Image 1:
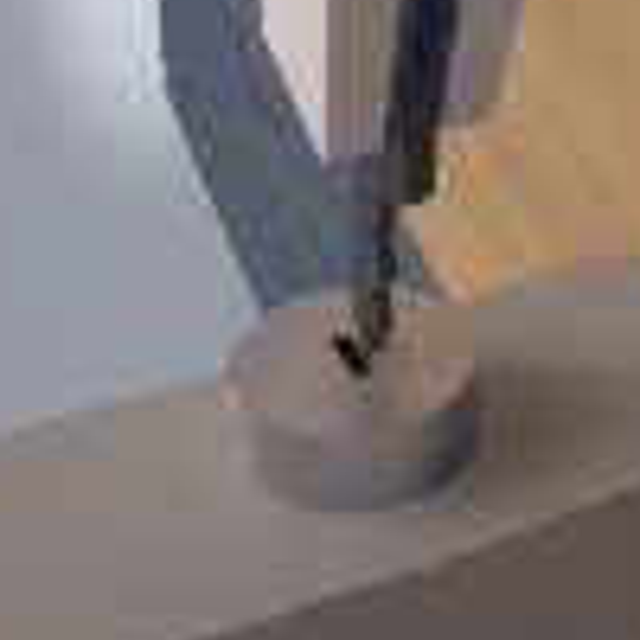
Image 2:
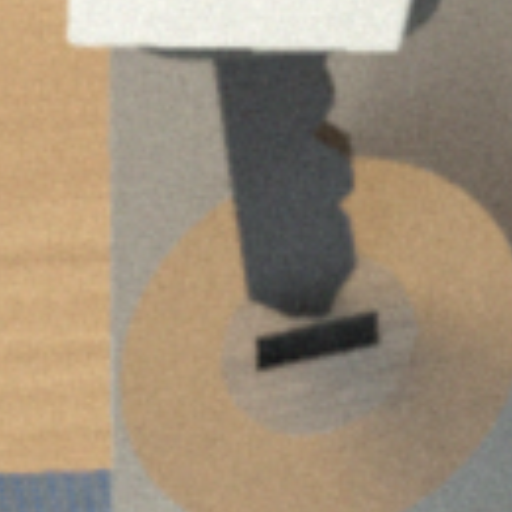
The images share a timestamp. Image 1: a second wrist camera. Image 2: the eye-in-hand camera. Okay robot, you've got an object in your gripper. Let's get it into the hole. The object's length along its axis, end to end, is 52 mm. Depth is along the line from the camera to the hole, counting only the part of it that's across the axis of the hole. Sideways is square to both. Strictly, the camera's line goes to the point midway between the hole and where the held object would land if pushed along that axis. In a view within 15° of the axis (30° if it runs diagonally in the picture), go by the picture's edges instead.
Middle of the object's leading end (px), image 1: (371, 345)
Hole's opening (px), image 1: (351, 355)
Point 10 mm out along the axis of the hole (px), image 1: (343, 288)
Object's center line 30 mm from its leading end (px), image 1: (379, 172)
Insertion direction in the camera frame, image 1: [0.12, 0.91, 0.41]
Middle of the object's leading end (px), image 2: (309, 305)
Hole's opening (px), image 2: (316, 341)
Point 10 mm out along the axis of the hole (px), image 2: (265, 272)
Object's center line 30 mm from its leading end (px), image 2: (281, 50)
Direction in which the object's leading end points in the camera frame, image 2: [0.12, 0.66, 0.74]
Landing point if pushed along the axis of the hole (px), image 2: (312, 309)
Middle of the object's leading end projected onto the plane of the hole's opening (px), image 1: (371, 348)
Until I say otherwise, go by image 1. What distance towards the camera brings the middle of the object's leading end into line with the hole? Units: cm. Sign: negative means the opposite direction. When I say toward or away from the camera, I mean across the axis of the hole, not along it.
0.1
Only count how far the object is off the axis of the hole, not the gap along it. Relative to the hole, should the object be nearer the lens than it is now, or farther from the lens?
Nearer
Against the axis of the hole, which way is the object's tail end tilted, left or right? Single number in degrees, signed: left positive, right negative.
-6
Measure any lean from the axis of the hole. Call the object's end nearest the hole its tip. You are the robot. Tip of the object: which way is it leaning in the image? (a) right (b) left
b
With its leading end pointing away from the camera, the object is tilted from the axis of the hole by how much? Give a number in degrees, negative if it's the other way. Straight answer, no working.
16
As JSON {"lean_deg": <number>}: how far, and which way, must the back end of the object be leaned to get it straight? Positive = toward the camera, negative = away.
{"lean_deg": -16}
